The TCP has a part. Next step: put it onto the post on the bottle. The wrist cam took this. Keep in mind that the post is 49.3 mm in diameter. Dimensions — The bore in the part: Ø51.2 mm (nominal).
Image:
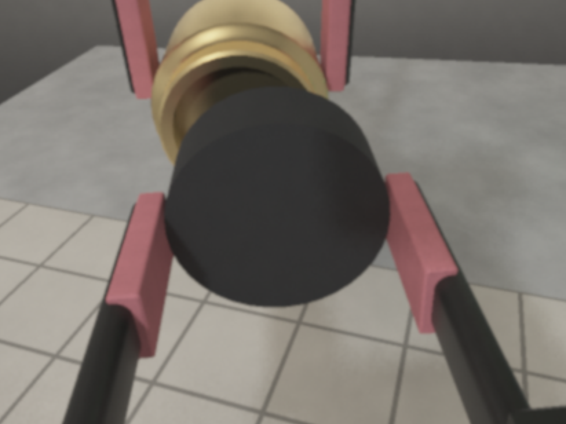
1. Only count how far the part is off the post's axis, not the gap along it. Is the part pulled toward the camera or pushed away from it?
pushed

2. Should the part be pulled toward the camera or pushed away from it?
pulled

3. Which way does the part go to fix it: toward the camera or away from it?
Toward the camera, 5.9 mm.

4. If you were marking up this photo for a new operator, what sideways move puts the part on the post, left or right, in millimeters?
Left, 9.6 mm

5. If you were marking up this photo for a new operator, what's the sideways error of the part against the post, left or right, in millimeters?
Right, 9.6 mm

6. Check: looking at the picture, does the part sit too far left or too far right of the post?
Too far right
